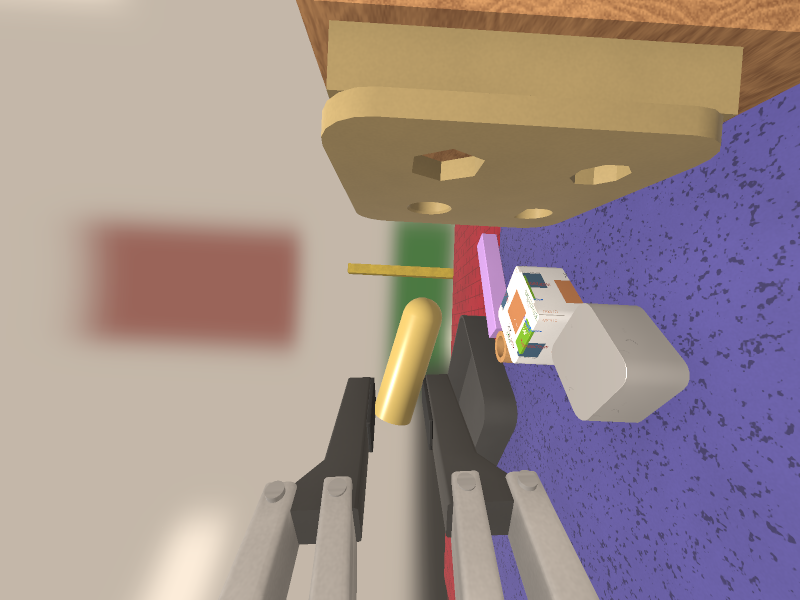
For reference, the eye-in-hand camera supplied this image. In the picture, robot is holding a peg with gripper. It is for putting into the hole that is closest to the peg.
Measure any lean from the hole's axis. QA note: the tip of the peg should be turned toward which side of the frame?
Left

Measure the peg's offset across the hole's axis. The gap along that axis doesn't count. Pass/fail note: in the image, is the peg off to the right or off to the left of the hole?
Off to the right

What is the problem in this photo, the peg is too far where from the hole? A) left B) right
B

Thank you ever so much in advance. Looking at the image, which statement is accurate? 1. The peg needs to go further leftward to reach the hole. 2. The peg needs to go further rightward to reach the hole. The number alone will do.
1

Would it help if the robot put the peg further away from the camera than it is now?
Yes
